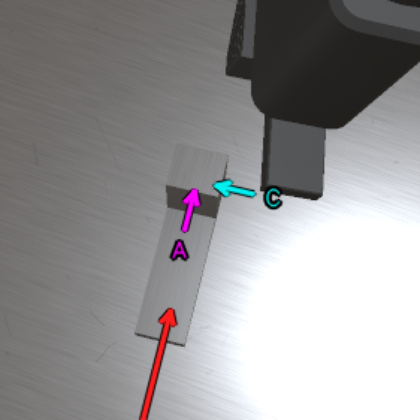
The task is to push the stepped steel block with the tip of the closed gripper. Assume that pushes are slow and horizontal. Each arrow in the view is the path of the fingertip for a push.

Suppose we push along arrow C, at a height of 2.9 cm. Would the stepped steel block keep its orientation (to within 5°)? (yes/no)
no
